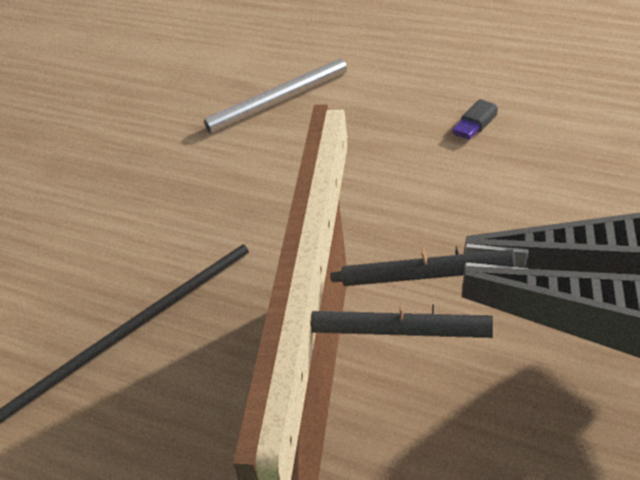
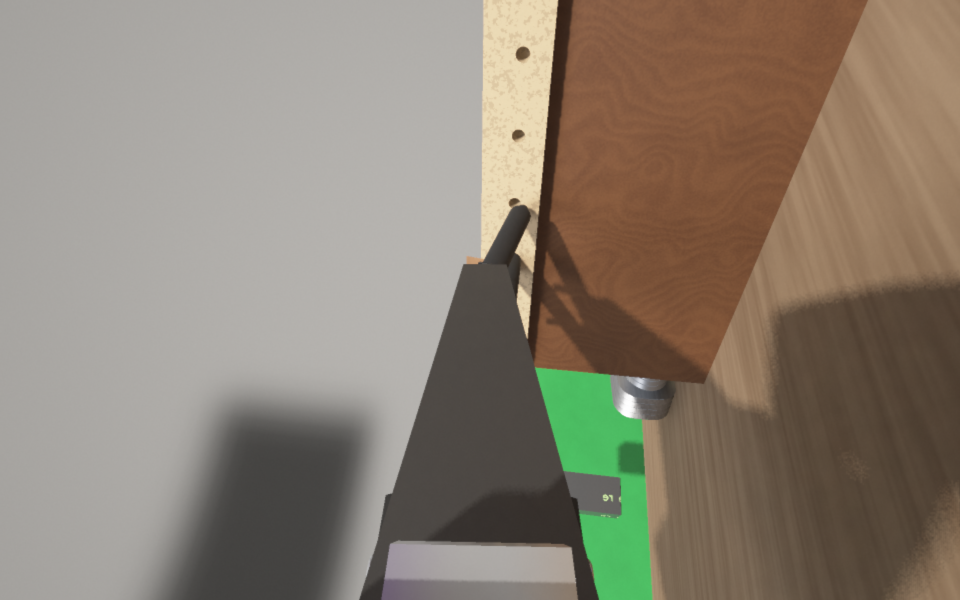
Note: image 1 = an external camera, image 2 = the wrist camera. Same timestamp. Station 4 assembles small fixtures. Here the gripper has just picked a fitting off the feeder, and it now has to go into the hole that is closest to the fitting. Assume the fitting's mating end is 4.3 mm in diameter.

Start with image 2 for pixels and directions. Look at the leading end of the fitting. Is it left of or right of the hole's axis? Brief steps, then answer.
Tip at (523, 208), hole at (514, 203)
Gap along the axis ≈ 3.8 mm
Pushed straight in, it lands at (523, 204)
Its miss has a component of 9.2 px right
Scale that way ≈ 2.62 px/mm
Offset = 9.2 / 2.62 = 3.5 mm
Answer: Right
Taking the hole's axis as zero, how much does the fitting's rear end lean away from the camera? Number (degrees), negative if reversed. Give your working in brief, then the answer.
Tip at (523, 208)
30 mm back along its center line: (501, 252)
If it were straight, that would be at (517, 252)
The difference has a component of 2.4 px away from the camera
At about 2.54 px/mm, that's 2.4 / 2.54 = 0.9 mm
Its rear end leans asin(0.9 / 30) = 2° that way, so its tip points towards the camera
Answer: 2
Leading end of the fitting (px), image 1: (331, 277)
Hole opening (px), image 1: (320, 270)
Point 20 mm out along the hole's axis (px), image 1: (372, 271)
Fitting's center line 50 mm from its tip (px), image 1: (459, 265)
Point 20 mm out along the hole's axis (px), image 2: (510, 230)
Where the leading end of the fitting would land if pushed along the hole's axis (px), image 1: (321, 277)
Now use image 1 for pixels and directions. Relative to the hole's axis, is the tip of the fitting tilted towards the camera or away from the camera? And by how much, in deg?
Away, 8 deg
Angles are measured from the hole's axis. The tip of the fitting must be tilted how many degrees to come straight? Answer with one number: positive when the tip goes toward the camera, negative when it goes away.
+8°
